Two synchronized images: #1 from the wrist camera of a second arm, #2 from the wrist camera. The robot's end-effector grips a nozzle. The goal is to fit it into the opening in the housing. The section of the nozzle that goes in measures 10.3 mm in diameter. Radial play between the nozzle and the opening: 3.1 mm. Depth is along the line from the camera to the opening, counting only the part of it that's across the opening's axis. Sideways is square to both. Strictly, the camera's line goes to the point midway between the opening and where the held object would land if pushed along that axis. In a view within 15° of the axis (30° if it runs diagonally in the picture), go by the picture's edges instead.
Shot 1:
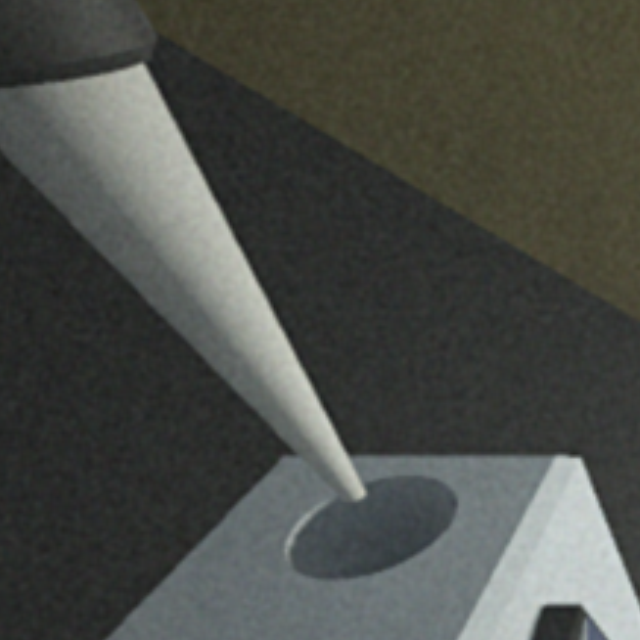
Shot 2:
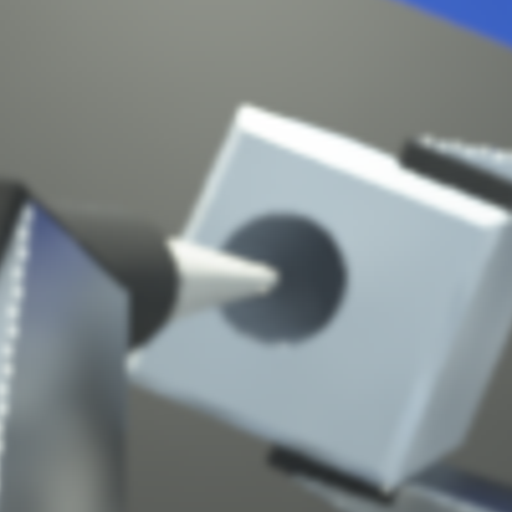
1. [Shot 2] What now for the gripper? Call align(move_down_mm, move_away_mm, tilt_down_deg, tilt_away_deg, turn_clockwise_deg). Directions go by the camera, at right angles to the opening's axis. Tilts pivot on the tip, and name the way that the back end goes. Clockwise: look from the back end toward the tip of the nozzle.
align(0.0, 0.0, 0, 0, 0)
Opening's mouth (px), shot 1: x=374, y=523
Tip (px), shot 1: x=354, y=495
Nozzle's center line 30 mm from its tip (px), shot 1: x=122, y=178
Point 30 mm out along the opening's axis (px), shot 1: x=164, y=235
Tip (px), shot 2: x=267, y=279
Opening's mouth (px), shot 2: x=279, y=279
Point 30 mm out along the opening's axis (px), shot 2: x=165, y=282
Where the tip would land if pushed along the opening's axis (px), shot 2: x=279, y=279
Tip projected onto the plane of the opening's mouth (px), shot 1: x=374, y=523
